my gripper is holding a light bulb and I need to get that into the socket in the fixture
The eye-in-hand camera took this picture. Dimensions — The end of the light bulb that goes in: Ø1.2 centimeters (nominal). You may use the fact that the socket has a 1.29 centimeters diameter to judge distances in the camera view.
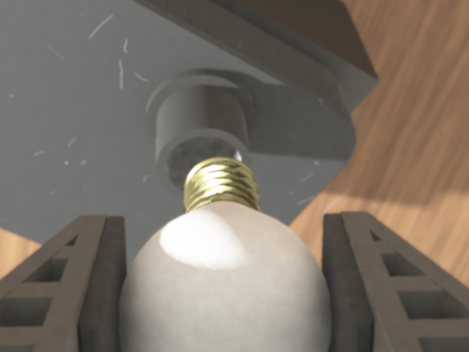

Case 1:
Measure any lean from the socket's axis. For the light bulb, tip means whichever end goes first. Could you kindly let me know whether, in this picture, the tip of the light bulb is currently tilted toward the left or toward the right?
The tip is tilted toward the right.

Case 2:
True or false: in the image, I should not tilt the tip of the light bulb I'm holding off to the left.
False

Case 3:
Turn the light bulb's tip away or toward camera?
toward

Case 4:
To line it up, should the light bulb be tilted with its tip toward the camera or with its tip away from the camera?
Tilt it 5° with its tip toward the camera.

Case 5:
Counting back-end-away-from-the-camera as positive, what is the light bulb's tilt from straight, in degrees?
-5 degrees

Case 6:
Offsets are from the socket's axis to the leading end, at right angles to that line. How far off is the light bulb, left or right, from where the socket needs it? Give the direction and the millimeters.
2.6 mm right

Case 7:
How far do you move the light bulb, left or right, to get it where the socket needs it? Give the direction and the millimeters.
2.6 mm left

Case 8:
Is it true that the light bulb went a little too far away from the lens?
No

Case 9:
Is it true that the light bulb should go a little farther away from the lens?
Yes
